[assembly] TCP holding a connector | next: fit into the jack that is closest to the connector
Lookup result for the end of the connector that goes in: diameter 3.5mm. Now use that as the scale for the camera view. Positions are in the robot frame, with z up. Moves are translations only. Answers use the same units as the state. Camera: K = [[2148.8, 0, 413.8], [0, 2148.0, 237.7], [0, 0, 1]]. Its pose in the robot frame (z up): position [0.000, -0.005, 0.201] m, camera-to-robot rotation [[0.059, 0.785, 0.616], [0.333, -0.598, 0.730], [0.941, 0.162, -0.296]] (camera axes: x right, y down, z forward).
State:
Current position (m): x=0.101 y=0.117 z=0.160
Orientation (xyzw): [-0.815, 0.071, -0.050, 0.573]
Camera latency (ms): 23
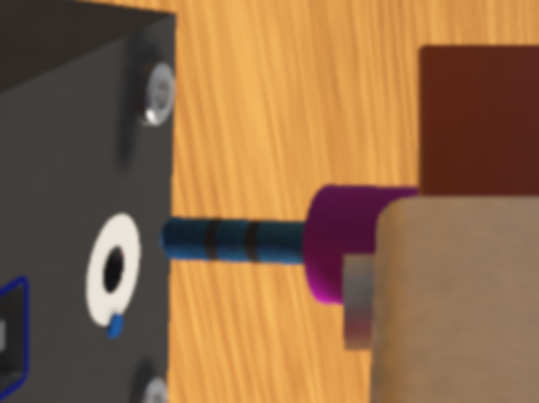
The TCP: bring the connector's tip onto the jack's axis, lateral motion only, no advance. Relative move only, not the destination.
x=0.003 y=-0.002 z=0.000
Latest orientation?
[-0.815, 0.071, -0.050, 0.573]
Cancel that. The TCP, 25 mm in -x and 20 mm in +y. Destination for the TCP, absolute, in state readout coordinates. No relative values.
x=0.076 y=0.137 z=0.160
